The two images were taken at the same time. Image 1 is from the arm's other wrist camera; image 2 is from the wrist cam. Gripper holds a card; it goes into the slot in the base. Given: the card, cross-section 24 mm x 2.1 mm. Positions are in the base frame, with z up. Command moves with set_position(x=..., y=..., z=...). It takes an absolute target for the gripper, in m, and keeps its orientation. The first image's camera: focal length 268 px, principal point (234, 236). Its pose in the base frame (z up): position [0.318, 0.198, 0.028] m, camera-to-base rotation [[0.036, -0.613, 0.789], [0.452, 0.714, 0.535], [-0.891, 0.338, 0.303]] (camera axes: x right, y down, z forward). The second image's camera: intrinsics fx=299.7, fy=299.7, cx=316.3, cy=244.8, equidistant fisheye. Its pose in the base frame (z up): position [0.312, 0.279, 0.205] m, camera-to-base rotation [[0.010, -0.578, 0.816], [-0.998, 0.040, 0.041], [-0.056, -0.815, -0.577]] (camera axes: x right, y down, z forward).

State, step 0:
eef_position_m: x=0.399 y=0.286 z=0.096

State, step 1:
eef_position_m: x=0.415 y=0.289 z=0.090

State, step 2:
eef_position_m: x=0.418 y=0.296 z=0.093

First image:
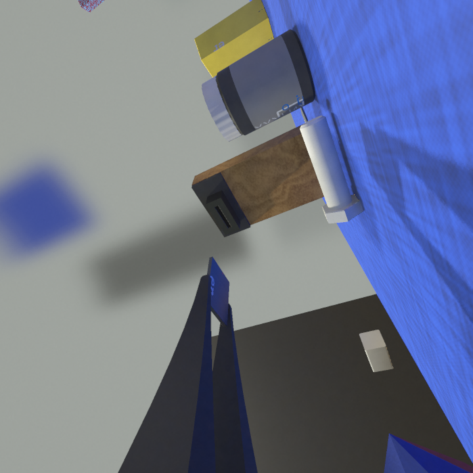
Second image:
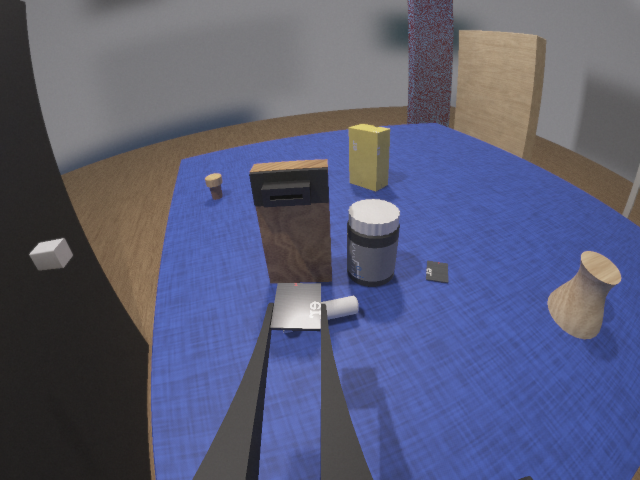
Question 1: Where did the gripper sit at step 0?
x=0.399 y=0.286 z=0.096
